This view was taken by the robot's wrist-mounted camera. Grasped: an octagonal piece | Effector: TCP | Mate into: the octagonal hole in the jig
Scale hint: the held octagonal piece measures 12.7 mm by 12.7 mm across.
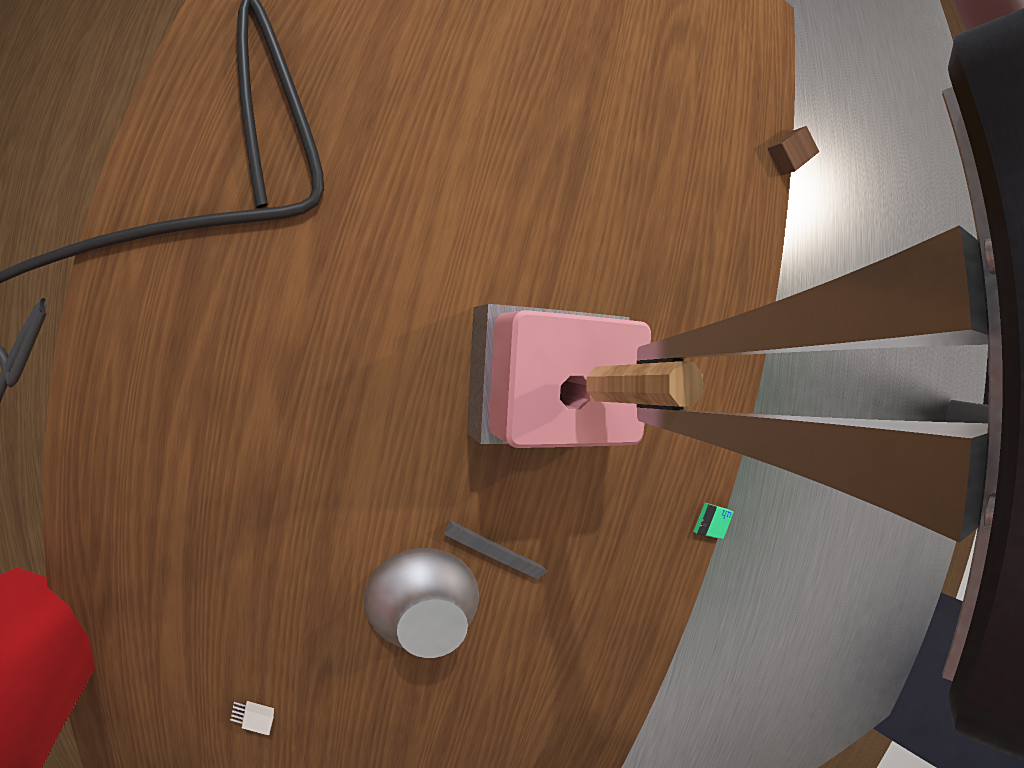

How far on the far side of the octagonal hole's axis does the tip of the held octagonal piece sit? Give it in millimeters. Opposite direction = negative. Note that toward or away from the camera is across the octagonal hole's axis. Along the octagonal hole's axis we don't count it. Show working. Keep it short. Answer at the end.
Leading end at (601, 384), octagonal hole at (575, 392)
Gap along the axis ≈ 10.5 mm
Pushed straight in, it lands at (588, 381)
Its miss has a component of 10.0 px farther from the camera
Scale that way ≈ 2.28 px/mm
Offset = 10.0 / 2.28 = 4.4 mm
So: 4.4
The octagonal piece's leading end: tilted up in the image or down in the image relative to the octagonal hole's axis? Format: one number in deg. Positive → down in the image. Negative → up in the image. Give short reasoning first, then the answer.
Leading end at (601, 384)
30 mm back along its center line: (648, 384)
If it were straight, that would be at (647, 392)
The difference has a component of 8.7 px up in the image
At about 3.16 px/mm, that's 8.7 / 3.16 = 2.8 mm
Its tail end leans asin(2.8 / 30) = 5° that way, so its leading end points down in the image
So: 5
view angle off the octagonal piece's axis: 30 degrees
